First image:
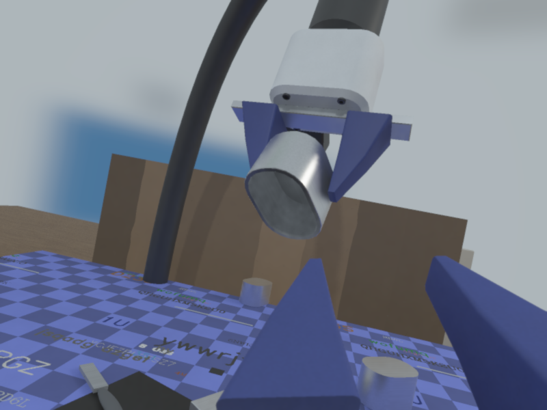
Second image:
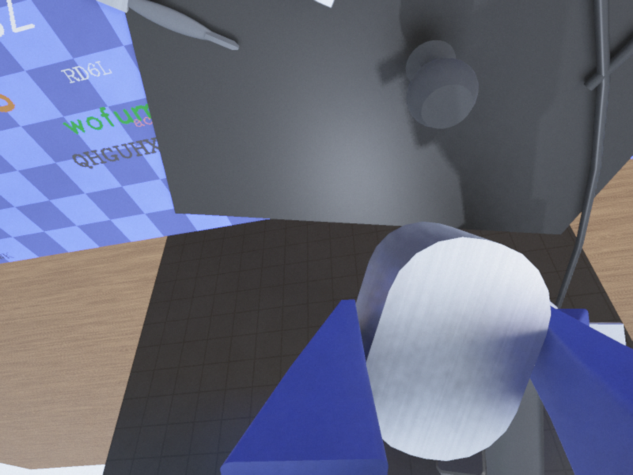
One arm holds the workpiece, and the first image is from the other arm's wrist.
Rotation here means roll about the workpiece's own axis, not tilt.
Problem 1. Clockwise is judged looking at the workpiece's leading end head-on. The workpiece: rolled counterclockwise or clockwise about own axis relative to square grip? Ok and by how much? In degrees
counterclockwise, 17°
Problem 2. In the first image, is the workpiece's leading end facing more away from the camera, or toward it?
toward
